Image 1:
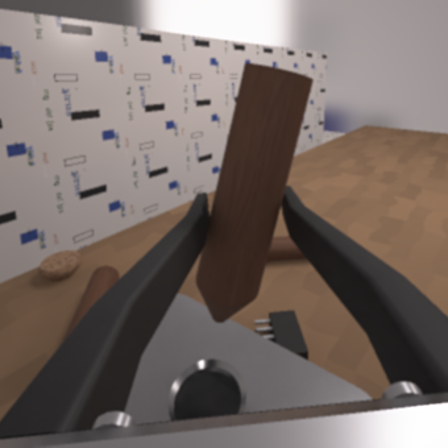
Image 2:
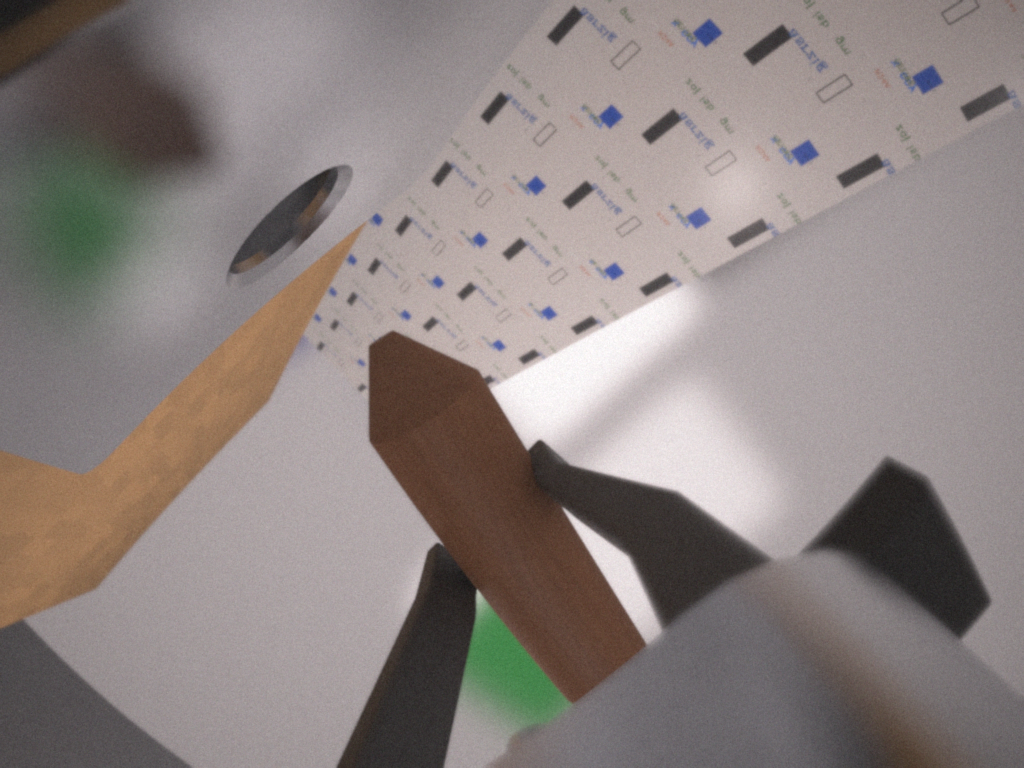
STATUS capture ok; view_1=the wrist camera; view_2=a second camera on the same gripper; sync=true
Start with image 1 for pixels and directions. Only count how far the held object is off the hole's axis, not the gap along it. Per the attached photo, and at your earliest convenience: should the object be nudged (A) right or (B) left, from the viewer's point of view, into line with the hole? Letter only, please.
B

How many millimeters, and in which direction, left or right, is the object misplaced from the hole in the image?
5.4 mm, right

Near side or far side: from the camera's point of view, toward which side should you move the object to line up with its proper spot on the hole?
Near side

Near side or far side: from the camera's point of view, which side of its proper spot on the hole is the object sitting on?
Far side

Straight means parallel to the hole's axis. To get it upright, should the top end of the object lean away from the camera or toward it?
toward

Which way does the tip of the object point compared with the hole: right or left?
Left

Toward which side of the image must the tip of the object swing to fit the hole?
Right
